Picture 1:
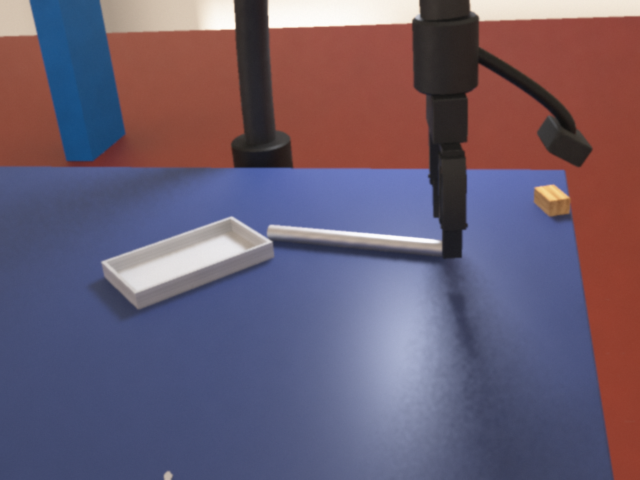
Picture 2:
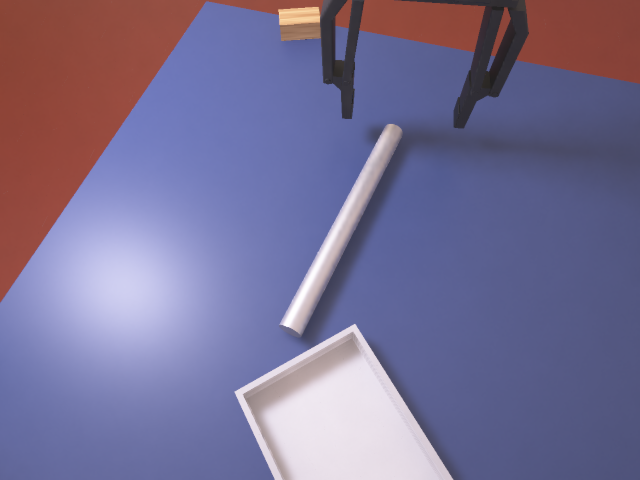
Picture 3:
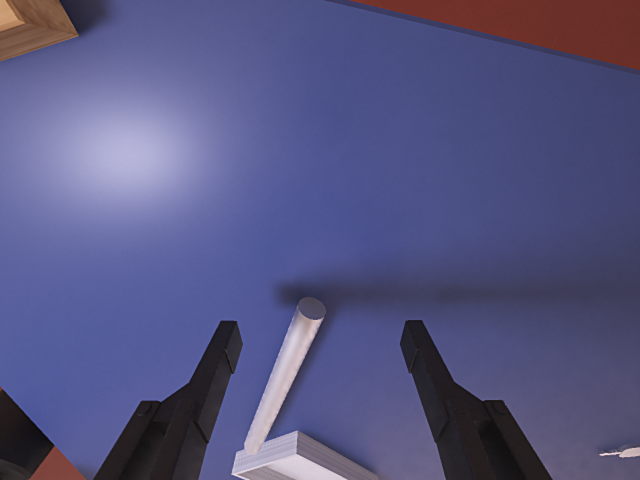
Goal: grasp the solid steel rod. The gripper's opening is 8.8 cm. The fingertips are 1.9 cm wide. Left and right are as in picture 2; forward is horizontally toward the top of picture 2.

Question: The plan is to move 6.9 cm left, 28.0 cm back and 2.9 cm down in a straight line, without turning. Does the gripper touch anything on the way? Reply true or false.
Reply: true
